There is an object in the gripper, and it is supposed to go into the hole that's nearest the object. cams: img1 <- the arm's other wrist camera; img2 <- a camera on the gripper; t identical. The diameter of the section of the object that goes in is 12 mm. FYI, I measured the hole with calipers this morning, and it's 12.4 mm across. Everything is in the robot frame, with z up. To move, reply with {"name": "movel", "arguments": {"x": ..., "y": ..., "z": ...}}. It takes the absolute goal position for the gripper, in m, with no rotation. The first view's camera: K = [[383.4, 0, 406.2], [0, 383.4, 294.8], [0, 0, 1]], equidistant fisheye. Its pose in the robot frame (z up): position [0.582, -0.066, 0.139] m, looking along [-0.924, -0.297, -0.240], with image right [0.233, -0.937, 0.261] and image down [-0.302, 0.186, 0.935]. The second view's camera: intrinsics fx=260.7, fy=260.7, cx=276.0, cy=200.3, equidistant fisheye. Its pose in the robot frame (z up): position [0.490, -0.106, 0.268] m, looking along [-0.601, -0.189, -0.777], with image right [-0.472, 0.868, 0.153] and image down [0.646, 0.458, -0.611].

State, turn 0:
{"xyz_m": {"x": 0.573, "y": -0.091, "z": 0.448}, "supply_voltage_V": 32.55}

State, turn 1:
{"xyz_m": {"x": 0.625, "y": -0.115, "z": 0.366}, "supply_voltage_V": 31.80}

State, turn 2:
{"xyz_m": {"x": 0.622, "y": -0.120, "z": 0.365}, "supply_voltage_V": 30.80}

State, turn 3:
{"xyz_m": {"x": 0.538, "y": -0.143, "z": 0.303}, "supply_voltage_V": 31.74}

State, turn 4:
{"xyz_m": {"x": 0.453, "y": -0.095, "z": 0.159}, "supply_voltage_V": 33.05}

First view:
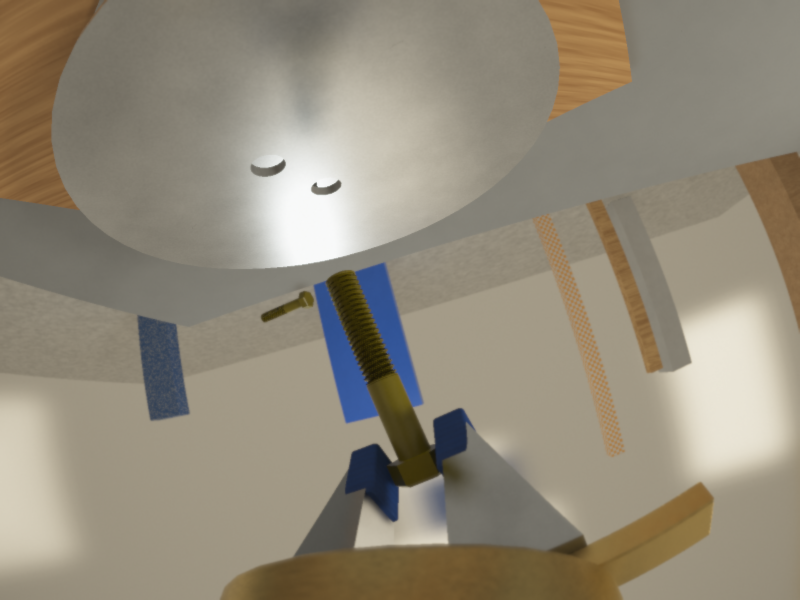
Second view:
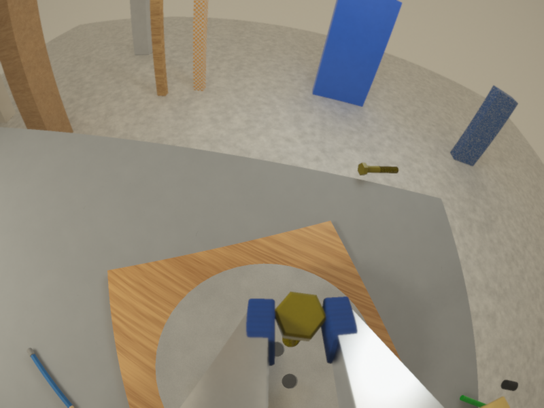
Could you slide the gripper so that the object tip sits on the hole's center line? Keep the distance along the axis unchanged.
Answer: {"name": "movel", "arguments": {"x": 0.458, "y": -0.096, "z": 0.159}}

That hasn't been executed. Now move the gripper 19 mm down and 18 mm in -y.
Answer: {"name": "movel", "arguments": {"x": 0.453, "y": -0.113, "z": 0.140}}

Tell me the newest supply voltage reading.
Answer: 33.05 V
